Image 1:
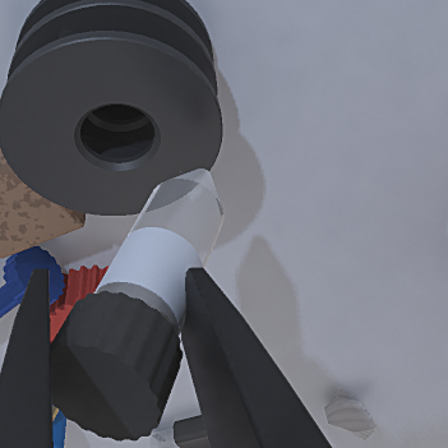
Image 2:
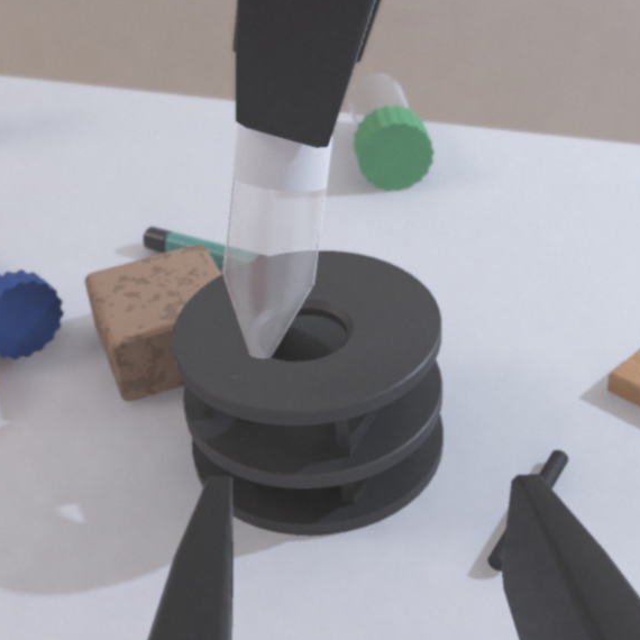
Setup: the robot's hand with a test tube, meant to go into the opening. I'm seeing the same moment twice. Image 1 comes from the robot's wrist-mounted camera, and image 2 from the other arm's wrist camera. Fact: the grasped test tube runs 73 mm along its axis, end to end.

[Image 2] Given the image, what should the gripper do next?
Swing the test tube's back end 12° left and 16° towards the camera, pivoting on its leading end. Shift the test tube 9.2 mm right and 20.5 mm away from the camera. Then push it straight in.
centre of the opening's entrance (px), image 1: (117, 138)
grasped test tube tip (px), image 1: (202, 175)
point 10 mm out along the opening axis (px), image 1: (115, 162)
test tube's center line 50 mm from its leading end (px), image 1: (140, 305)
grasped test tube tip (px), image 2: (260, 354)
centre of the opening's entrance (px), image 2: (301, 329)
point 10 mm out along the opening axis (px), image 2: (297, 292)
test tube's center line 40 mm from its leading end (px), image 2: (281, 159)
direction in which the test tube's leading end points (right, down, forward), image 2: [-0.11, 0.95, 0.30]
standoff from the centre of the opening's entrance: 10.2 mm
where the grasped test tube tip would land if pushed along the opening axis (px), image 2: (265, 393)
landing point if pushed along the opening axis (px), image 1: (200, 150)
